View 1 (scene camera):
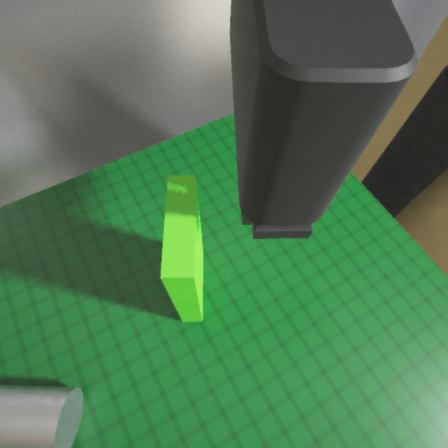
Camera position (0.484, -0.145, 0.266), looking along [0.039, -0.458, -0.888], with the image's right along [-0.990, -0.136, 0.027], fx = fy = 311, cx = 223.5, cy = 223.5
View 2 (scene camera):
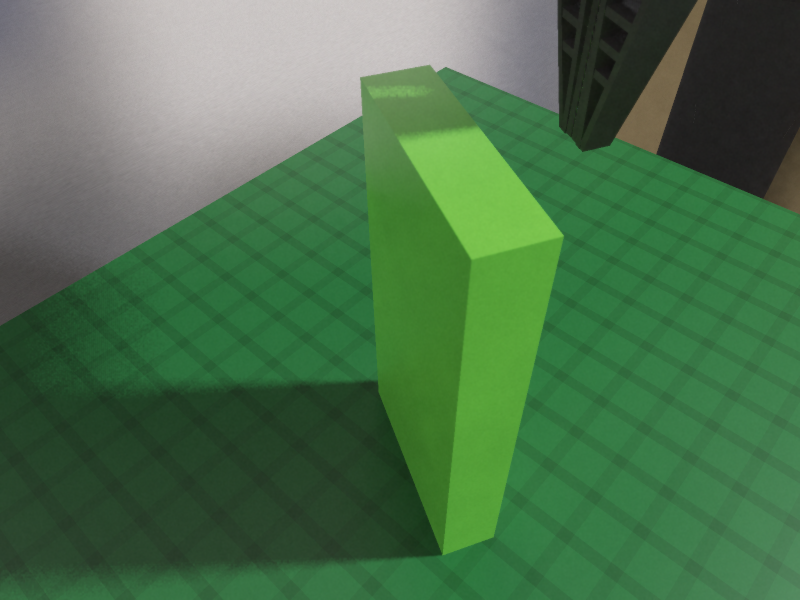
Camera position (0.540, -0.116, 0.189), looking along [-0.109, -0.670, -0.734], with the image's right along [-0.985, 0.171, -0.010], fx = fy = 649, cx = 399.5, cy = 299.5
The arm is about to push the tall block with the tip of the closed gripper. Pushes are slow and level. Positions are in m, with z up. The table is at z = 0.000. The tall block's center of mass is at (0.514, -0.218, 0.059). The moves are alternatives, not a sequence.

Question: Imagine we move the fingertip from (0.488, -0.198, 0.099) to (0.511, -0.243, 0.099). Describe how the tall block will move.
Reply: It starts to tip over.

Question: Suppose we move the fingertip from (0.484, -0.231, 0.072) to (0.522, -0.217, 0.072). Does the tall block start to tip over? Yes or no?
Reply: Yes
